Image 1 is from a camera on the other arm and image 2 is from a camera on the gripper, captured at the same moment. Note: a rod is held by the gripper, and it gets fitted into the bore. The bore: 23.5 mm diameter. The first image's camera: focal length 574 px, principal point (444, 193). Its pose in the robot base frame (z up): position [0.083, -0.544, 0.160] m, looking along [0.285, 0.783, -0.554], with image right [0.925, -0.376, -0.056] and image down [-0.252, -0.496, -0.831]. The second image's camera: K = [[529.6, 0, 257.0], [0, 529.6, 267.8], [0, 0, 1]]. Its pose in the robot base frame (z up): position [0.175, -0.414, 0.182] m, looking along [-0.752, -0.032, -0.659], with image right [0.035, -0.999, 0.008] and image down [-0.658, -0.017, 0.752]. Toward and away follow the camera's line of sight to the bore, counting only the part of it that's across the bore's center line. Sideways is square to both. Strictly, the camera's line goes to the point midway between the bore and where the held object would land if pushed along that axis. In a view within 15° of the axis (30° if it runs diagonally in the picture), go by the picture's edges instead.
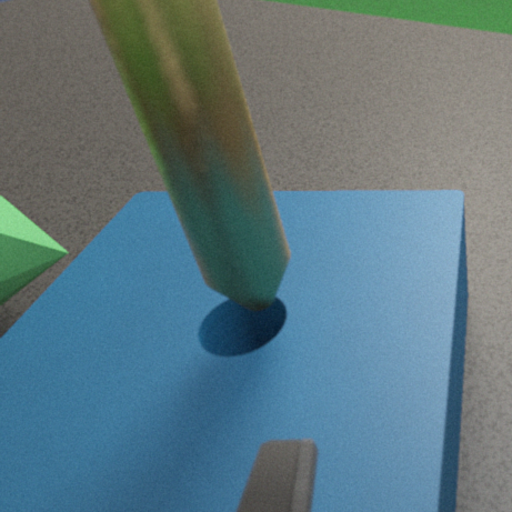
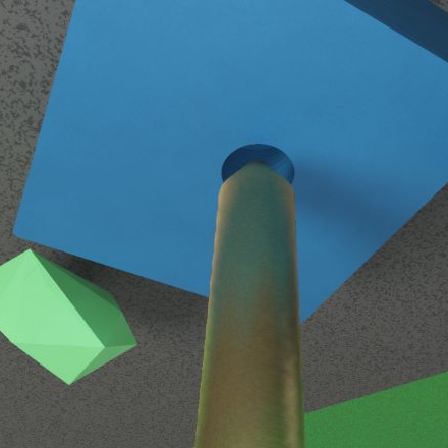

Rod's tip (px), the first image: (260, 301)
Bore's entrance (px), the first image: (243, 322)
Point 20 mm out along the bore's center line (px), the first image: (223, 266)
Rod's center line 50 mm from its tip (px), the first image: (202, 135)
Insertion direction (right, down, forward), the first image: [0.06, 0.83, 0.55]
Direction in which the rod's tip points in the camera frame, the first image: [0.08, 0.84, 0.54]
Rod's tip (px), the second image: (257, 169)
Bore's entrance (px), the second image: (258, 174)
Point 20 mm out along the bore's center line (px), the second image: (258, 217)
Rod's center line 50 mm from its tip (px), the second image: (254, 301)
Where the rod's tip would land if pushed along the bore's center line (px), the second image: (257, 159)
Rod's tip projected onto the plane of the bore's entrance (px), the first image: (264, 314)

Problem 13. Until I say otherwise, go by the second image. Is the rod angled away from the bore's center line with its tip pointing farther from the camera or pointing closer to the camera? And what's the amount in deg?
Closer, 1°

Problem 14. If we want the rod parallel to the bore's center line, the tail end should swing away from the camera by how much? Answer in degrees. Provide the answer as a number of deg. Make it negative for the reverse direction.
-1

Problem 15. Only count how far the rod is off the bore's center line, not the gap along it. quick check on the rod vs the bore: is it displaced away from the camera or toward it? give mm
toward the camera, 6 mm

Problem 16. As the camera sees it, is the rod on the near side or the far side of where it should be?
the near side

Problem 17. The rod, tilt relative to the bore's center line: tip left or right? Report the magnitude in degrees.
Right, 1°
